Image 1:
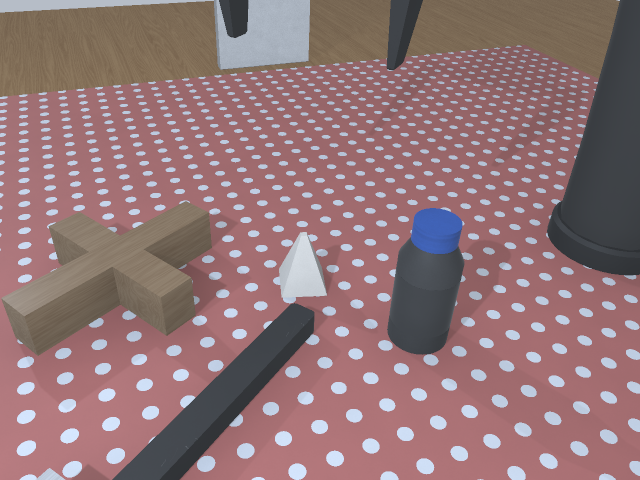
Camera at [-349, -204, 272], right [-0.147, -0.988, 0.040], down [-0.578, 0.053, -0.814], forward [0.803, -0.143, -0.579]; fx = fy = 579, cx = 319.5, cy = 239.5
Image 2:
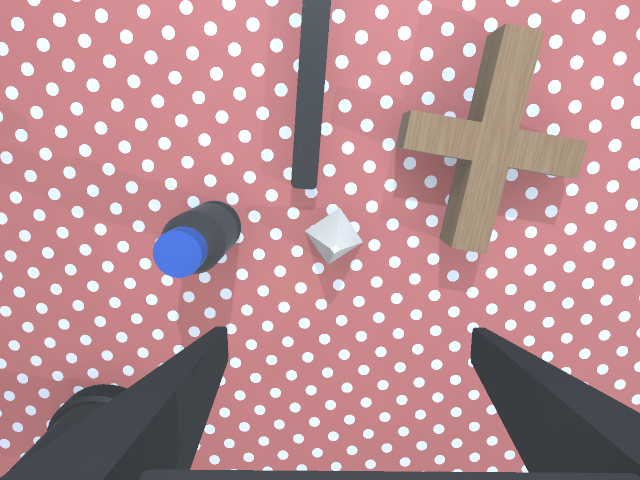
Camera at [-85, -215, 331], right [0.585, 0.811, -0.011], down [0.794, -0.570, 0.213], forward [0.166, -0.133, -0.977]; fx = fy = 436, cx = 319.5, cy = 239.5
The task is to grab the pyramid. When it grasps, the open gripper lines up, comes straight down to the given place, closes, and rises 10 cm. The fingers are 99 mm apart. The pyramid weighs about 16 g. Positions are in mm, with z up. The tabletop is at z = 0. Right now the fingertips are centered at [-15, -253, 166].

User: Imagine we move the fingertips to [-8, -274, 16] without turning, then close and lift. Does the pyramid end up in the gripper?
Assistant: No
